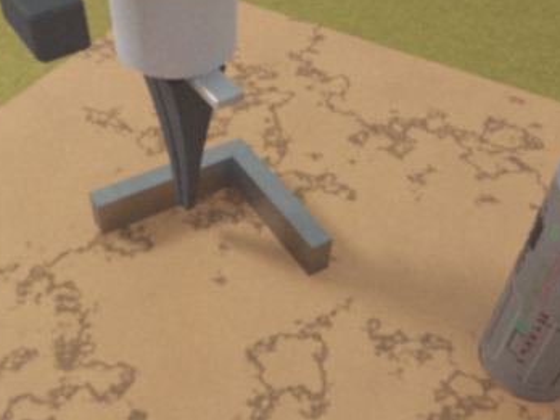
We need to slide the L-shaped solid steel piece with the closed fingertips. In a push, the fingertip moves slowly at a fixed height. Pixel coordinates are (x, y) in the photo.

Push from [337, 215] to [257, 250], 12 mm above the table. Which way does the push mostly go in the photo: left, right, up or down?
left

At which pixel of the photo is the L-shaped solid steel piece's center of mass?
[220, 195]

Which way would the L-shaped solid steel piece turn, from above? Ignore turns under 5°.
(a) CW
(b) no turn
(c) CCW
a
